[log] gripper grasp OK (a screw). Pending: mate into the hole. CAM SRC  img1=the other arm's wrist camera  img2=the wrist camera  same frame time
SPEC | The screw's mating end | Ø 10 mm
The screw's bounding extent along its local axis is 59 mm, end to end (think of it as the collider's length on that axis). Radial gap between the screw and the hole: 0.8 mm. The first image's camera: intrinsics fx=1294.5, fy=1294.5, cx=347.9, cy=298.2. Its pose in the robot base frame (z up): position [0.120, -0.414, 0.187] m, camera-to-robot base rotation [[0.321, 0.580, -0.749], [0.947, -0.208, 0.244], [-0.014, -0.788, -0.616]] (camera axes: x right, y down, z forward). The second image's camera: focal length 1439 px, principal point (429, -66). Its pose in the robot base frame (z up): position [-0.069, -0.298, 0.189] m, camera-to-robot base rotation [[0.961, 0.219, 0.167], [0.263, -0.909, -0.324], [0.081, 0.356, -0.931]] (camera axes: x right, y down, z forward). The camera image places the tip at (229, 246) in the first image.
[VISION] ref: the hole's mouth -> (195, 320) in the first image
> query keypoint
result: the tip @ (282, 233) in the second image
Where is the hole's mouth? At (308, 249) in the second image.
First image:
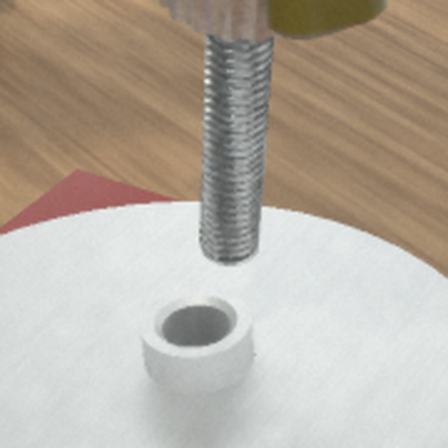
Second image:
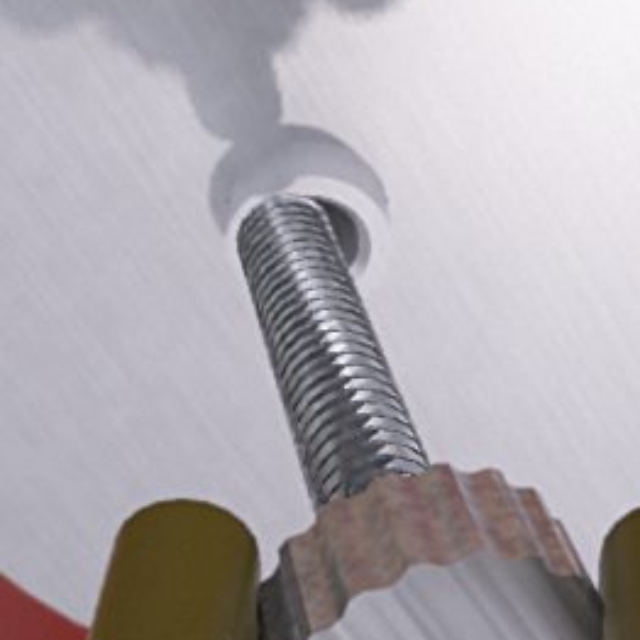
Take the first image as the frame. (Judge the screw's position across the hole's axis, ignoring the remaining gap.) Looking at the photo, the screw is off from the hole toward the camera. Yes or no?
No

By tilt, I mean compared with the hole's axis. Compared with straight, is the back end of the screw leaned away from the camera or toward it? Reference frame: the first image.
Toward the camera

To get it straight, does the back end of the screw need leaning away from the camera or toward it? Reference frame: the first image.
Away from the camera

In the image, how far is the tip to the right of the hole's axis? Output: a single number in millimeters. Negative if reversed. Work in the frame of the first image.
6.7

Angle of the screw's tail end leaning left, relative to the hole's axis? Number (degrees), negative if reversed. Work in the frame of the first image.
-5.4

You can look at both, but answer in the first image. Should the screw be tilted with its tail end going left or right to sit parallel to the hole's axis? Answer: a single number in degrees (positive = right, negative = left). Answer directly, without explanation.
-5.4

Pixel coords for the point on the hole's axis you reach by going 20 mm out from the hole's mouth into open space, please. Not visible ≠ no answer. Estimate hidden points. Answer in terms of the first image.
(184, 221)

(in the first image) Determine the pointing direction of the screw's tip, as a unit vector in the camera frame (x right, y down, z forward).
[-0.10, 0.67, 0.73]

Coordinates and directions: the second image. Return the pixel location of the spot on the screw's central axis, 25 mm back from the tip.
(335, 383)

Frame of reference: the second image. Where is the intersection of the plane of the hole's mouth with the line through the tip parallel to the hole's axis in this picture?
(283, 182)

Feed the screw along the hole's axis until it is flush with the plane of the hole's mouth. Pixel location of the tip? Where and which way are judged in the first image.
(233, 294)

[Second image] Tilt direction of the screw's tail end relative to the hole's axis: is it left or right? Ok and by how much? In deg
Right, 11.5 deg
